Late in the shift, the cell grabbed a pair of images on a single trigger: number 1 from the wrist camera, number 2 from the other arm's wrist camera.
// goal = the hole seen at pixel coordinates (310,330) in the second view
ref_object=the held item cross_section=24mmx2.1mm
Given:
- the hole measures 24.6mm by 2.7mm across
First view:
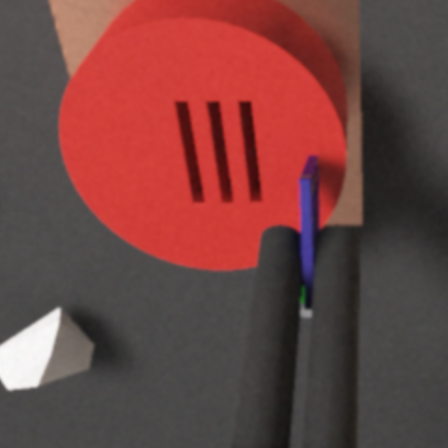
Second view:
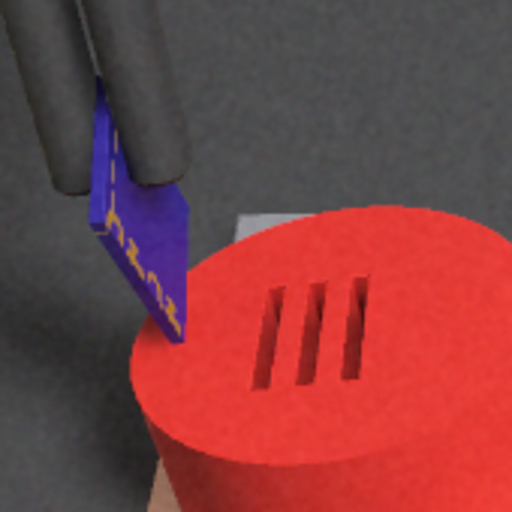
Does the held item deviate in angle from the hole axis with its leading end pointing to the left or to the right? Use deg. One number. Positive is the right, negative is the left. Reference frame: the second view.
7

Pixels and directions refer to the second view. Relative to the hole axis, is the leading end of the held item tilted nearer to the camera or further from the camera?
Further

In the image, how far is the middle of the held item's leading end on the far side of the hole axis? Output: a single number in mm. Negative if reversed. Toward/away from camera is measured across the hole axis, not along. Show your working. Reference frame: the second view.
The second view: leading end at (180, 275), hole at (310, 330)
The first view: leading end at (315, 210), hole at (221, 155)
Let g be the gap along the axis, d the offset away from the second view's camera, and s the offset to the right in the second view
s ≈ -15.7 mm
In the second view it looks 12.9 mm out along the axis: 0.81 g + 0.58 d + 0.02 s = 12.9
In the first view it looks 22.4 mm across the axis (right is positive): 0.62 d - 0.79 s = 22.4
Solving: g = 4.8 mm, d = 16.1 mm
Answer: 16.1
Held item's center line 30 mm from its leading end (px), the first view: (307, 243)
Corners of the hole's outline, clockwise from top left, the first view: (206, 101), (219, 101), (234, 203), (222, 203)
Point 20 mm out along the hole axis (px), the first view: (205, 206)
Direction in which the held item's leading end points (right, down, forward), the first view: [-0.03, -0.29, 0.96]
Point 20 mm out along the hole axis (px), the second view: (278, 215)
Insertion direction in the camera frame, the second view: [0.12, 0.71, 0.69]
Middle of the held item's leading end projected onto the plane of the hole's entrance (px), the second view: (189, 299)
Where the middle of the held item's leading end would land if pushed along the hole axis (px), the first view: (316, 198)

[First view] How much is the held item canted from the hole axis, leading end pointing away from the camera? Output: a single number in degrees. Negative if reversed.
22

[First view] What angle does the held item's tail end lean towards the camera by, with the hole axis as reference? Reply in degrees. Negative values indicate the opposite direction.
22
